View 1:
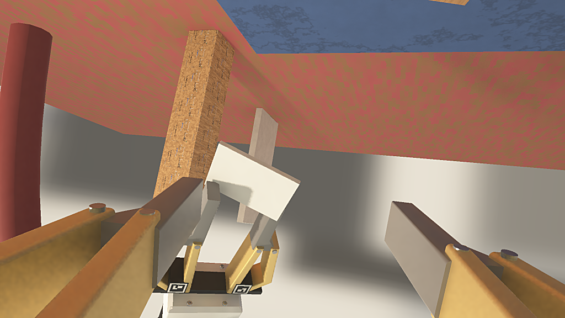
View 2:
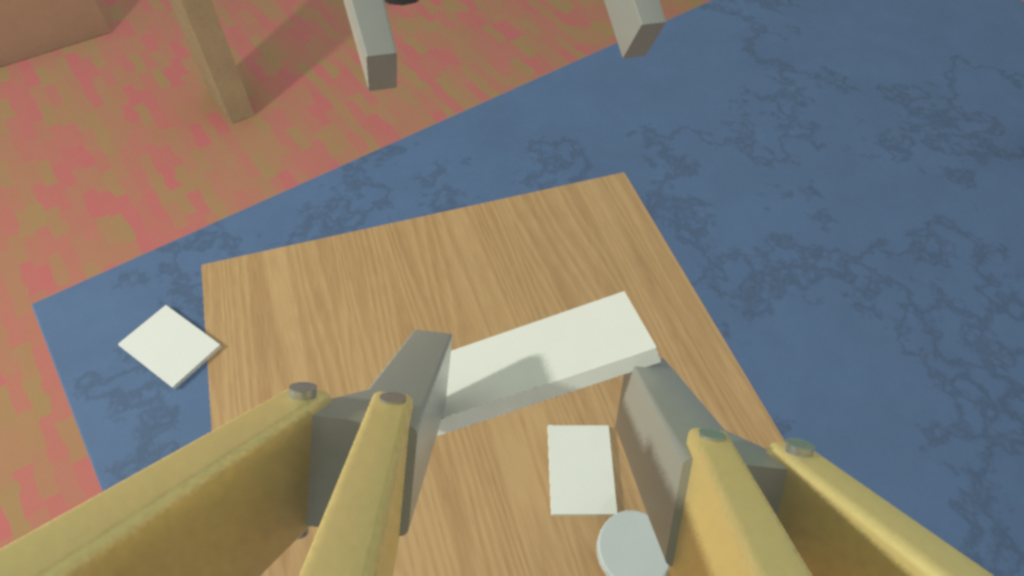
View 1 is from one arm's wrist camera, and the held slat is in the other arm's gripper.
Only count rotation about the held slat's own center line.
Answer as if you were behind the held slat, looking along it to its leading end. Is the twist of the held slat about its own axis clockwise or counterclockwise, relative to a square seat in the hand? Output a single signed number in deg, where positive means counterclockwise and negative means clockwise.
27
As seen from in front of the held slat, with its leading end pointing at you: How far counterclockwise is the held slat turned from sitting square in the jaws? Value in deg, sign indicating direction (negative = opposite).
-27
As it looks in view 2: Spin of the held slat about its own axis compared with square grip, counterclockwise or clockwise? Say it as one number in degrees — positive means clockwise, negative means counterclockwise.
-27
